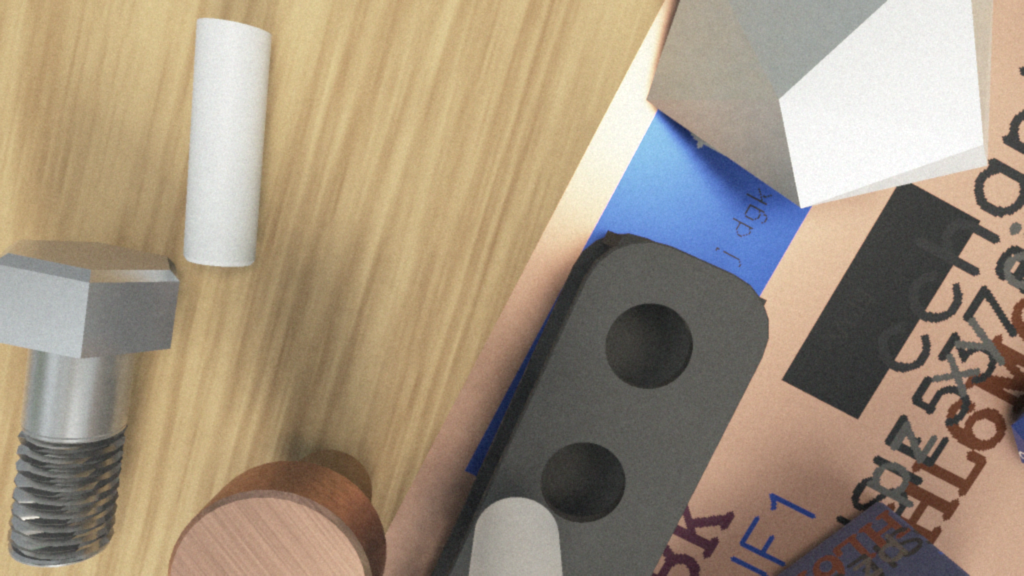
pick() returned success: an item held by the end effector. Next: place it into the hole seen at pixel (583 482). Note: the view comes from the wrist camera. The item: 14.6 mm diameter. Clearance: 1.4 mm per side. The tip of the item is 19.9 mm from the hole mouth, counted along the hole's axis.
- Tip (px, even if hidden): [516, 532]
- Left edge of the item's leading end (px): [479, 536]
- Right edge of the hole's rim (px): [625, 477]
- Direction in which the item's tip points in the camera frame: [0.02, -0.20, 0.98]
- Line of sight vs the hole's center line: 26°
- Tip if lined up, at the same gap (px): [595, 533]
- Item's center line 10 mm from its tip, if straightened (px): [517, 565]

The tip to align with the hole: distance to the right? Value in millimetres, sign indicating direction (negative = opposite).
14

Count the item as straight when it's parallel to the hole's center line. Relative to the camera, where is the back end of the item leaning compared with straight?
Away from the camera

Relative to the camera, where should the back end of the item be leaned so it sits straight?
Toward the camera

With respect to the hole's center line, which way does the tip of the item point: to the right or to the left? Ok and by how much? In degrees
2° right

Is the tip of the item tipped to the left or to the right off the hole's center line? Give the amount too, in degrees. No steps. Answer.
2° right

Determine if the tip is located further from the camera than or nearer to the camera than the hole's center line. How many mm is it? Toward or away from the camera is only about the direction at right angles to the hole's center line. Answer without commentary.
2 mm nearer

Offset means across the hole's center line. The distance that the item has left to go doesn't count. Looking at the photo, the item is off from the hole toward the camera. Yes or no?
Yes
